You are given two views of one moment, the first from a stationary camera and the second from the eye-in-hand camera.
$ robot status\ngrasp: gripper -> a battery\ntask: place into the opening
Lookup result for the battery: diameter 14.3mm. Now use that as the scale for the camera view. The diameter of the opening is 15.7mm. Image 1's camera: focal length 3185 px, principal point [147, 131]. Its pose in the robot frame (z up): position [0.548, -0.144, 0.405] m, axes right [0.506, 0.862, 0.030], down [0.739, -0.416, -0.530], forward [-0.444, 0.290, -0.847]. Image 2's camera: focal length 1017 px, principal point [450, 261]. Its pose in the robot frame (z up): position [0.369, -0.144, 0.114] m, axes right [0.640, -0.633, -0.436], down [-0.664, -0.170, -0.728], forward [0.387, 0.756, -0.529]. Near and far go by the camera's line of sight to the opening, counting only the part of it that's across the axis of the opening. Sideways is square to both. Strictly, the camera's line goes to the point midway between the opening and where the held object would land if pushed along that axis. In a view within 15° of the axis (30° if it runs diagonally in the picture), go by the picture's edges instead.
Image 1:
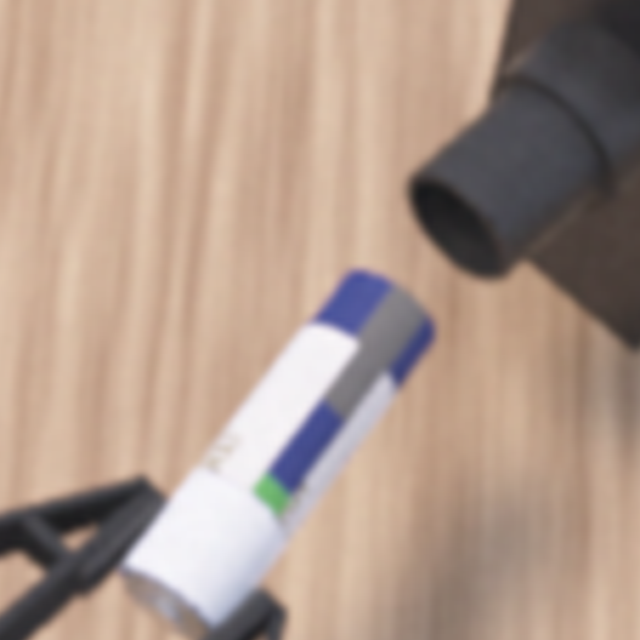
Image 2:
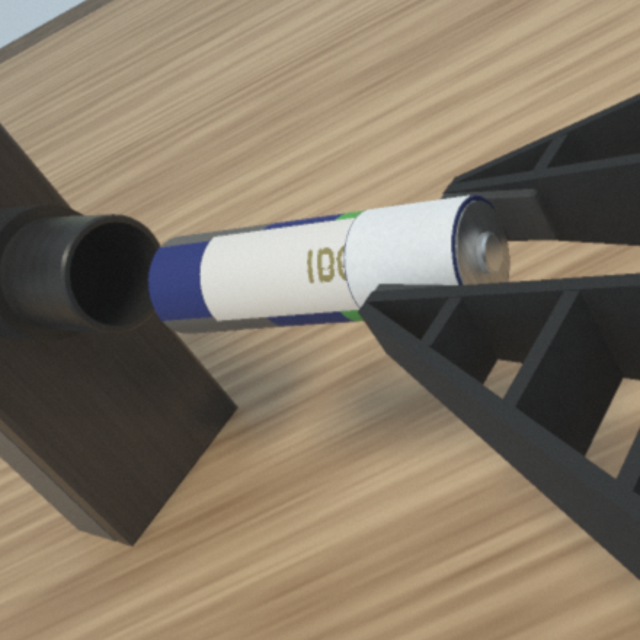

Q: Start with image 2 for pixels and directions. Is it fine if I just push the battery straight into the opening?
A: Not yet. Tilt the battery's tail end 5 degrees toward the bottom of the picture and 9 degrees toward the viewer, pivoting on its leading end. Shift the battery 1.5 mm toward the top of the picture and 3.0 mm toward the viewer. Then slide it straight in.
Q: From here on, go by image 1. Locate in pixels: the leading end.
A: [391, 305]
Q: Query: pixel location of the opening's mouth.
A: [455, 228]
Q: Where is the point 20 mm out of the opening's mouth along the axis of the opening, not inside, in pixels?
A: [348, 324]
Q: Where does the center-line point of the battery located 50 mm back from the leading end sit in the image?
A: [165, 608]
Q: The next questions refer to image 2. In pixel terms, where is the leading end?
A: [184, 285]
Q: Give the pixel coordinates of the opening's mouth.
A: [117, 273]
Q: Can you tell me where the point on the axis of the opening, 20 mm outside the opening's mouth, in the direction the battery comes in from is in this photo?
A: [198, 275]
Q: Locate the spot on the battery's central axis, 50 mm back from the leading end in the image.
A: [484, 253]
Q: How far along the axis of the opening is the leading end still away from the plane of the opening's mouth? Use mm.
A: 12.7 mm
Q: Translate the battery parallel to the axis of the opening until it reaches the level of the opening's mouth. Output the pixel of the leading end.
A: [134, 283]
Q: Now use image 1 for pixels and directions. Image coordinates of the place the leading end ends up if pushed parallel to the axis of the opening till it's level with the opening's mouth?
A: [458, 245]
